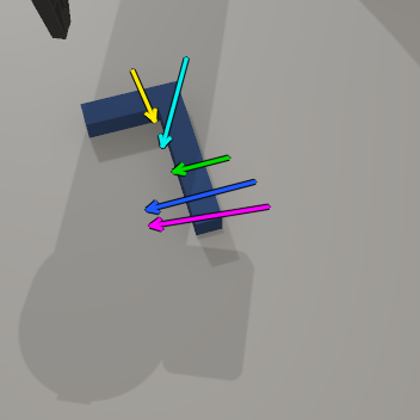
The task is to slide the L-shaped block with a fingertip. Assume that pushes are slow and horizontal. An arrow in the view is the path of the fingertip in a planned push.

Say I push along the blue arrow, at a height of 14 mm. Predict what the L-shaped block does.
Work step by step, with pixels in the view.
The push goes from [254, 181] to [147, 209].
In the view, it goes mostly left.
The center of mass is at [165, 141].
The push's line passes below the center of mass.
Pushing left, below the center of mass, turns it clockwise.
Answer: It slides, and turns clockwise by about 35° (seen from above).
